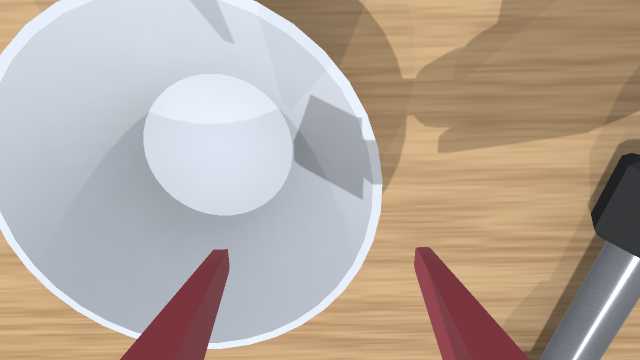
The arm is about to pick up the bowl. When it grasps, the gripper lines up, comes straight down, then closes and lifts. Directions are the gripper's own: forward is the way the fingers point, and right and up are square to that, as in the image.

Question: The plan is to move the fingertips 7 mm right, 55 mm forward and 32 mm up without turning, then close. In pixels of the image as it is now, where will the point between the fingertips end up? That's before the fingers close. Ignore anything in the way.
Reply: (337, 122)

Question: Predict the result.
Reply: It swings in the fingers, since they grip too far from its center of mass.

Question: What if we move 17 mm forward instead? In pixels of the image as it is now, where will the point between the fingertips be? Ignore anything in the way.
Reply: (321, 231)

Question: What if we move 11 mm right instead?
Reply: (354, 256)

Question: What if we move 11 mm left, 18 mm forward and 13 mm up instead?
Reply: (292, 199)

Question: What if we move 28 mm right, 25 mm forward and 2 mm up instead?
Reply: (393, 215)

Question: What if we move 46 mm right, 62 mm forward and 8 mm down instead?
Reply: (415, 198)

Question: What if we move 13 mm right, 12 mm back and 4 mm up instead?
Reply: (363, 266)

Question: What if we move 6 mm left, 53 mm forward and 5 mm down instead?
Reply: (308, 201)

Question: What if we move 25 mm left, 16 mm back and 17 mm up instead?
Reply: (233, 238)
